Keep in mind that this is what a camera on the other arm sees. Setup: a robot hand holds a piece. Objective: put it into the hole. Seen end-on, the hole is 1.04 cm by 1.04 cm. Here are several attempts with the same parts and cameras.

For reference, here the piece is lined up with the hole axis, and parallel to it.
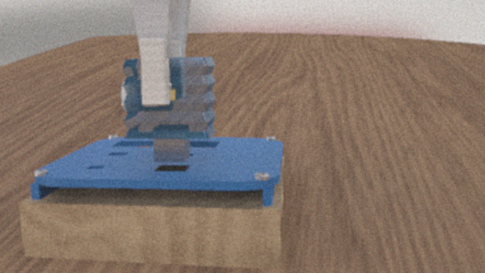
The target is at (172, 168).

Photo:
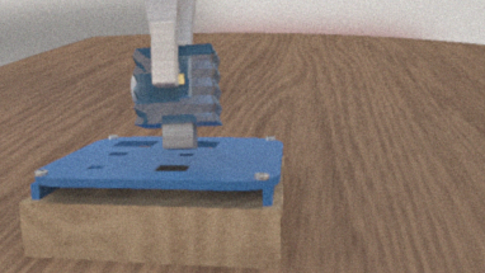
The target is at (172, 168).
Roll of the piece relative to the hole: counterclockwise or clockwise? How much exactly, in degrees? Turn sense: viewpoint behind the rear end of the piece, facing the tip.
1° counterclockwise
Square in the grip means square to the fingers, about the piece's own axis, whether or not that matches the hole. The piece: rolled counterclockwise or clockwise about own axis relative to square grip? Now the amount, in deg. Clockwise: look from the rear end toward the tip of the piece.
0°
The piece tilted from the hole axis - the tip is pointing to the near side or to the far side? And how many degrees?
12° to the near side
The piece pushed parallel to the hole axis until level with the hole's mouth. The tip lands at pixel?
(180, 166)

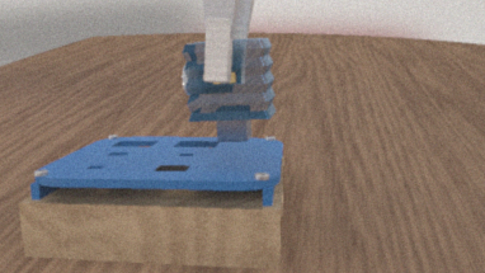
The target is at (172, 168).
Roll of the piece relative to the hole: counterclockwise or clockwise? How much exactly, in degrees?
5° clockwise
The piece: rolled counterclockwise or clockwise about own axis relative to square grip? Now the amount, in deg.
0°
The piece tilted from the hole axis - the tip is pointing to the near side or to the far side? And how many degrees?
3° to the far side
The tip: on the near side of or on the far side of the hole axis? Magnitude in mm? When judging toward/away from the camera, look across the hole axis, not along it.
8 mm to the far side
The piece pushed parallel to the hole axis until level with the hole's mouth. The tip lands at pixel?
(235, 163)

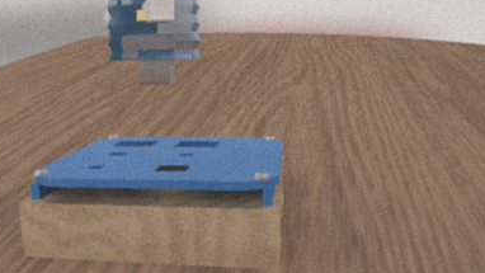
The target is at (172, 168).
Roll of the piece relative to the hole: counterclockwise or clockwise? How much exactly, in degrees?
2° counterclockwise
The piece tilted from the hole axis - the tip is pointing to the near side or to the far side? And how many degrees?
1° to the far side
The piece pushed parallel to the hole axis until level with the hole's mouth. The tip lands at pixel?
(159, 168)

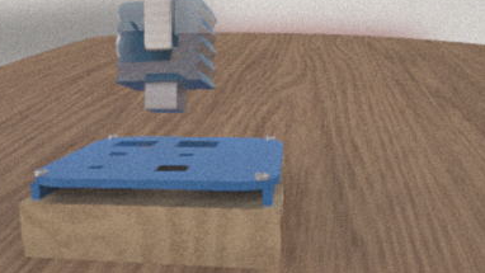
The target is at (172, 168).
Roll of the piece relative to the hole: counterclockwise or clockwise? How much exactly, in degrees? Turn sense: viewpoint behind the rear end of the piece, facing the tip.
7° clockwise
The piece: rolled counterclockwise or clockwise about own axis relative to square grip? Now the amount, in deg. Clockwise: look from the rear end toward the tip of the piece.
15° clockwise
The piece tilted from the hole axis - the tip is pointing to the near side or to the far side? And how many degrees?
12° to the near side
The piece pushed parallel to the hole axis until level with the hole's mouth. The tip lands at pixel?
(167, 174)
